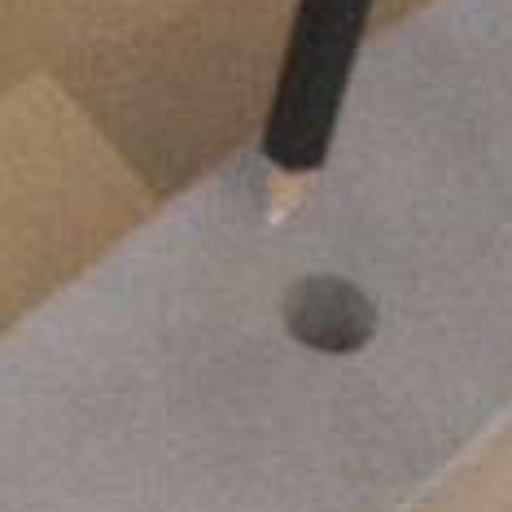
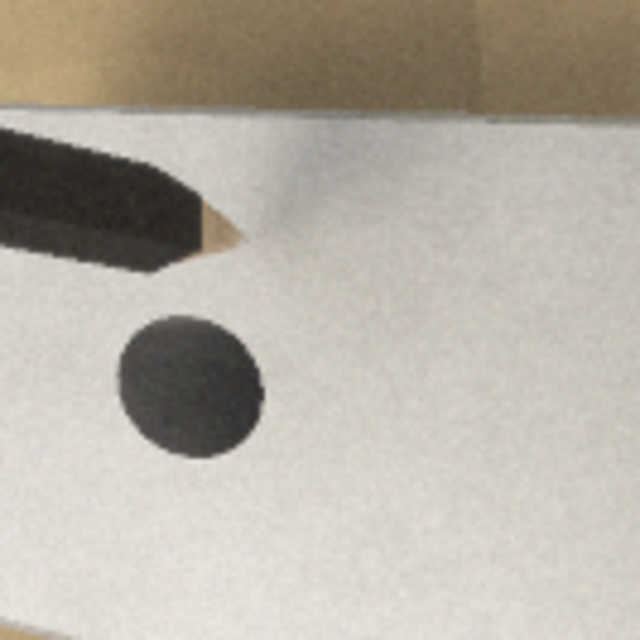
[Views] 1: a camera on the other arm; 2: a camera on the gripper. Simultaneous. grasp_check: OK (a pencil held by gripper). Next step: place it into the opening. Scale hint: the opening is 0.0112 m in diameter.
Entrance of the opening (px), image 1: (327, 313)
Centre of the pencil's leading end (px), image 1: (272, 223)
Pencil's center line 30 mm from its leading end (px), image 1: (321, 46)
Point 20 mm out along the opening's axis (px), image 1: (367, 195)
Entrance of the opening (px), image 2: (188, 386)
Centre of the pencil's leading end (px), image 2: (245, 240)
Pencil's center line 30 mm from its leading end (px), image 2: (26, 192)
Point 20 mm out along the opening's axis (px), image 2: (55, 367)
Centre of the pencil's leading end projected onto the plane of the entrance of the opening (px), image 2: (251, 241)
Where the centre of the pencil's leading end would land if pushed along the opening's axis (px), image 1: (270, 229)

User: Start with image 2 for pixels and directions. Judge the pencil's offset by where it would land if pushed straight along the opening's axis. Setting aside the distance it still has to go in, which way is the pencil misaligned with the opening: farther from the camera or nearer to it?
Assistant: Nearer

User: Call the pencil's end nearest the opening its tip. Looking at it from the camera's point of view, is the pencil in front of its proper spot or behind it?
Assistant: front

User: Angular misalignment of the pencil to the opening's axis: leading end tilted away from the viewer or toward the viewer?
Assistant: Toward

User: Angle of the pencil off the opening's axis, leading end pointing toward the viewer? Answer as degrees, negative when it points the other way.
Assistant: 2
